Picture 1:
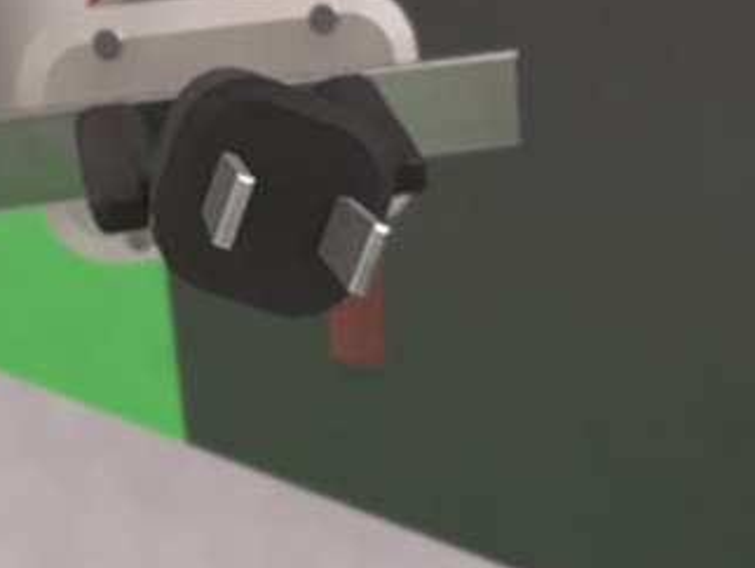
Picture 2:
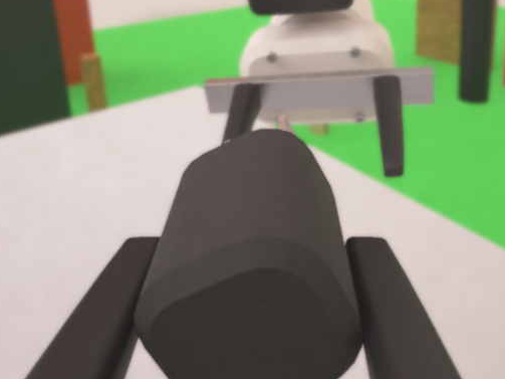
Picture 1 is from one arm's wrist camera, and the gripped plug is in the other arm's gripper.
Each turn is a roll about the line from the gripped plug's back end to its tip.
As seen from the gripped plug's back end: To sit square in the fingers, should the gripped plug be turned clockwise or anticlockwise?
Clockwise
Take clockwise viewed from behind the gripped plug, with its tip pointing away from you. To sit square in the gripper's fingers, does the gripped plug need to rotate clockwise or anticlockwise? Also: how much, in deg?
27 degrees clockwise
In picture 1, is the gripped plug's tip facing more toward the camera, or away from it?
Toward
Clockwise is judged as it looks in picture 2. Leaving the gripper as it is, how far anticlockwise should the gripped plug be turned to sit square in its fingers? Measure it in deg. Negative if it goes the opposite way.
-27
